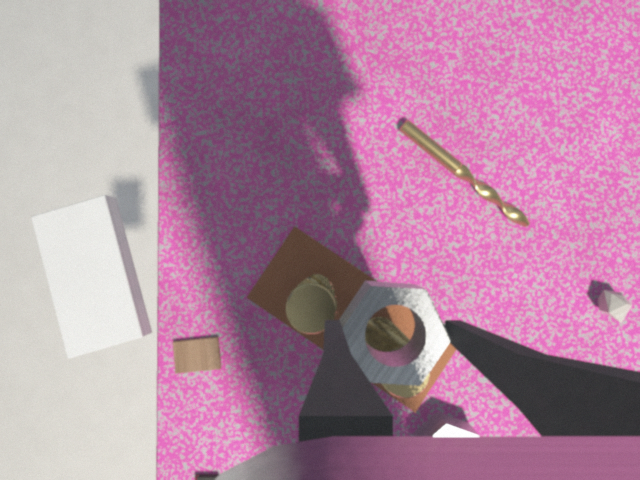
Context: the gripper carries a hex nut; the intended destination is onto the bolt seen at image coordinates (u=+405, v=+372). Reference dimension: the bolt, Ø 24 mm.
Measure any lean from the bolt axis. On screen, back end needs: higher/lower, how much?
Higher, 2°
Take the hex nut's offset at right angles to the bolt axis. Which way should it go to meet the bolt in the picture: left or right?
Right
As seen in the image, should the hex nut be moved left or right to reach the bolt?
Right
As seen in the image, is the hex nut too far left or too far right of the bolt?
Too far left
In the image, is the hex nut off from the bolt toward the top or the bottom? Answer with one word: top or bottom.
top
